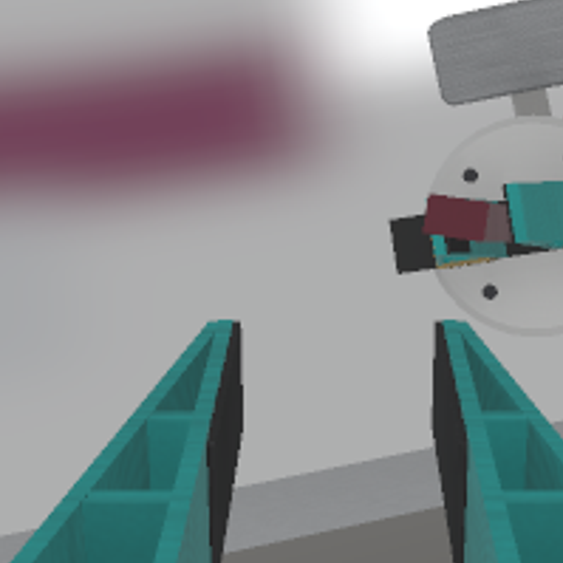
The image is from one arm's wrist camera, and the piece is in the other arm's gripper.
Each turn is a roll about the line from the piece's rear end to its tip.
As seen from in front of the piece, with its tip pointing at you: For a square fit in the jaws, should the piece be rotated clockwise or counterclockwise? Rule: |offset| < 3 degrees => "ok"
counterclockwise
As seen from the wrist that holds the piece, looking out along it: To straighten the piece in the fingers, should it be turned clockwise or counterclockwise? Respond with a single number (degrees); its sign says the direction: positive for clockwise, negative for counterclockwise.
18
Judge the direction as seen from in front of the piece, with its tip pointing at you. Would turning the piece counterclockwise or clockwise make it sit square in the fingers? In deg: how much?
counterclockwise, 18 degrees
